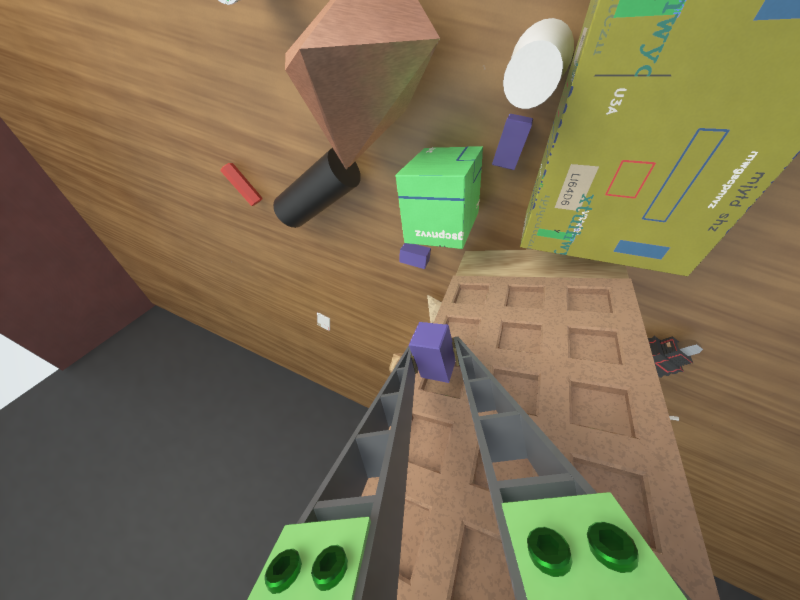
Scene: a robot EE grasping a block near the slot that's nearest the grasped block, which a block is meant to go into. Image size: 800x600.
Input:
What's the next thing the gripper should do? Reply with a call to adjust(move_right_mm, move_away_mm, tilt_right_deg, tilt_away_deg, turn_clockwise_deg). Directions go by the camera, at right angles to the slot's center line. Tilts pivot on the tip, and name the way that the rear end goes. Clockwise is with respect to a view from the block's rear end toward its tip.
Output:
adjust(1.6, 2.1, 0, 0, 0)

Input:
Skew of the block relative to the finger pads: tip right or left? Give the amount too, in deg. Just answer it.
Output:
0 degrees

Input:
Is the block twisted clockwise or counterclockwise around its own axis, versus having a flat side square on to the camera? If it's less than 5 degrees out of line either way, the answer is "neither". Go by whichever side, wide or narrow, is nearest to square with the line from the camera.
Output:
clockwise

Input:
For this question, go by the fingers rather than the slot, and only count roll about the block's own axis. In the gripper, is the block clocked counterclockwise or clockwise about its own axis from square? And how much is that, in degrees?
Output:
clockwise, 24 degrees
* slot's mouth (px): [444, 375]
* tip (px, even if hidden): [439, 368]
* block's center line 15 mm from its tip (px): [433, 350]
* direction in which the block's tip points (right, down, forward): [0.27, 0.75, 0.61]
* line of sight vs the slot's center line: 35 degrees
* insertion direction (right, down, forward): [0.26, 0.75, 0.61]
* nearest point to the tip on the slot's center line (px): [441, 364]
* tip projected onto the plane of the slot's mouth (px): [442, 379]
